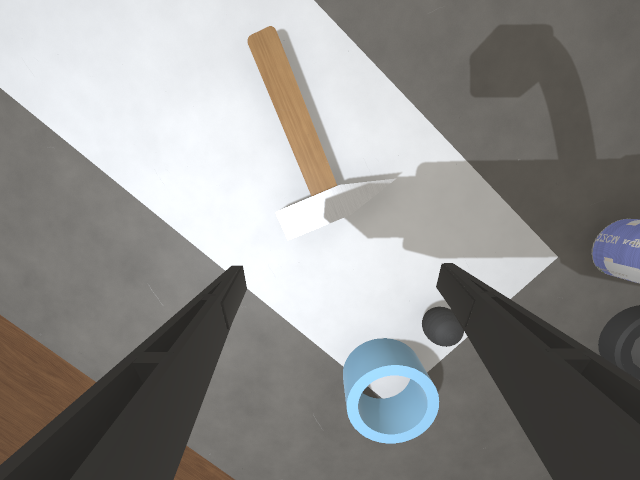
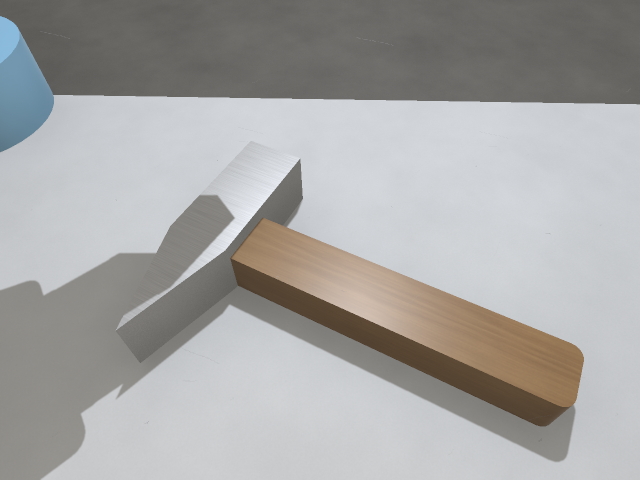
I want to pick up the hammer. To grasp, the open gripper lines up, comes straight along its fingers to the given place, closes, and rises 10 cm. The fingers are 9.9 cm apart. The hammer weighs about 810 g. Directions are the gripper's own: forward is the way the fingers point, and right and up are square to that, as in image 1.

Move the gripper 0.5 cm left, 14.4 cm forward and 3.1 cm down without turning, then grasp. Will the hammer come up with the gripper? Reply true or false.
false
